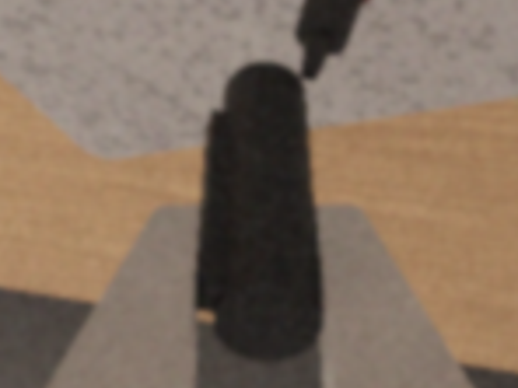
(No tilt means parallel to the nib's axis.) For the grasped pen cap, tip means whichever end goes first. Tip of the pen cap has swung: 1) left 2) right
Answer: 1

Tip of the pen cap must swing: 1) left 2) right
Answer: 2

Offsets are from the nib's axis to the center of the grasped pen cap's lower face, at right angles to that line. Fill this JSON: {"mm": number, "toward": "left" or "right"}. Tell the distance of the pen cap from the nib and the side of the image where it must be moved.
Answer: {"mm": 5, "toward": "right"}

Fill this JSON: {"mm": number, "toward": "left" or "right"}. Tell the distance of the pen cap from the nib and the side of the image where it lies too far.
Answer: {"mm": 5, "toward": "left"}

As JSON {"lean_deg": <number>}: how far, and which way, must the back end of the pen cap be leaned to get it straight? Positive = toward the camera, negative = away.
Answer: {"lean_deg": -24}

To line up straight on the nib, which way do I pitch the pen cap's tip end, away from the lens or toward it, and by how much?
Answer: Toward the lens, 24°

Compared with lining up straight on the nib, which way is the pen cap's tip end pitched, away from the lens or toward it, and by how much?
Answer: Away from the lens, 24°

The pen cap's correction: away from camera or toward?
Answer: Toward the camera.

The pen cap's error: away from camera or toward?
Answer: Away from the camera.
